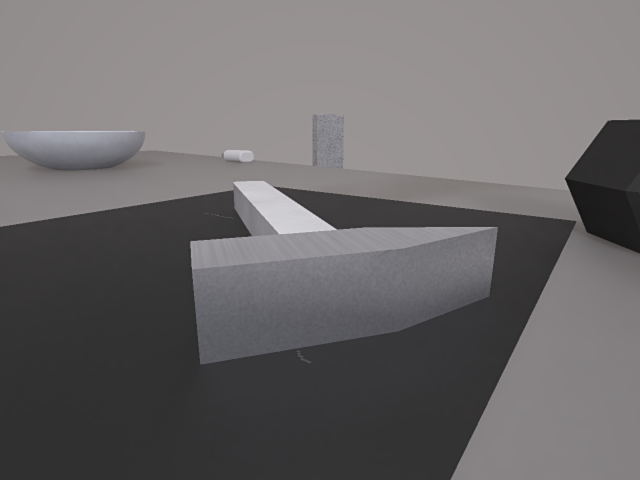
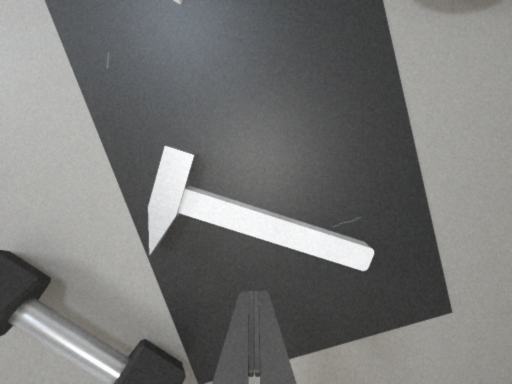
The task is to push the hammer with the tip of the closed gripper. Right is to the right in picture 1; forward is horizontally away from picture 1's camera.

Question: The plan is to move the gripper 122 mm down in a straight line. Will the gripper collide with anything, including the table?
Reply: No
